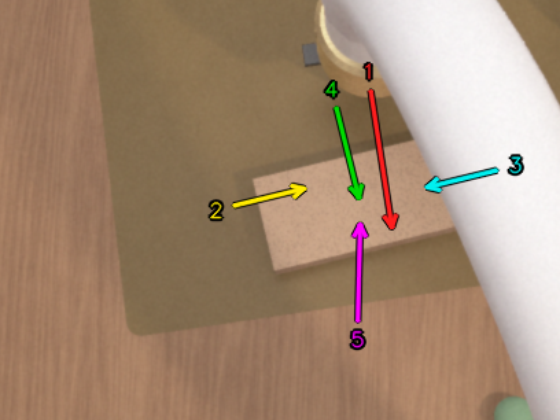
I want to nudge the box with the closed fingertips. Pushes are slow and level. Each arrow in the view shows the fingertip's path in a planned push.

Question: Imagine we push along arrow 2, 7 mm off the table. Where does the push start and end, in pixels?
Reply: From (234, 205) to (304, 188)

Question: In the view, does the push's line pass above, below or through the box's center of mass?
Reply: Above it

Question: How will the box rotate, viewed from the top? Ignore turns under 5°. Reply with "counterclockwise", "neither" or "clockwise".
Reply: clockwise
